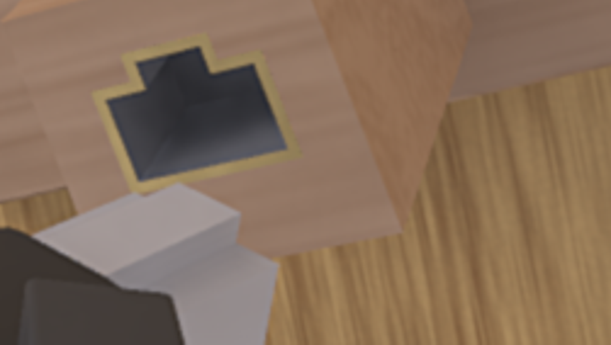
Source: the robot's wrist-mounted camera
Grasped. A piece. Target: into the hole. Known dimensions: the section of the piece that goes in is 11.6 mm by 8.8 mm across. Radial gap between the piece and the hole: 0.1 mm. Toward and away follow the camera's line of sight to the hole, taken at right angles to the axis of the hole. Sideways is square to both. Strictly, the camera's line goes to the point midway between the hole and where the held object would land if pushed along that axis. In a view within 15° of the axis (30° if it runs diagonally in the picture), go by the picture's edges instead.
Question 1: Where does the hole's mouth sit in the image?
(195, 123)
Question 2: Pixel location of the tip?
(199, 270)
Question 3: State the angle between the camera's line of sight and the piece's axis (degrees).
40°
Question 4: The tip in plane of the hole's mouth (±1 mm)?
No
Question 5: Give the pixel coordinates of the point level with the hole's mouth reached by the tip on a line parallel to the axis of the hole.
(240, 191)
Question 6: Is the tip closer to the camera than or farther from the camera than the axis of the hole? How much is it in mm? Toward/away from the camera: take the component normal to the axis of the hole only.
Farther, 2.9 mm
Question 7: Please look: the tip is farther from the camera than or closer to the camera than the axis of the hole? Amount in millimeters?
Farther, 2.9 mm
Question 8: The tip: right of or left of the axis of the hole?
Right
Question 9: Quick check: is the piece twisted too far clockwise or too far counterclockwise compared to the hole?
clockwise
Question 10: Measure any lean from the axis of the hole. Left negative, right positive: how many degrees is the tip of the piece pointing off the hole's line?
21°
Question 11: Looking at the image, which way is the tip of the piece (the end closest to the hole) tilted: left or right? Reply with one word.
right
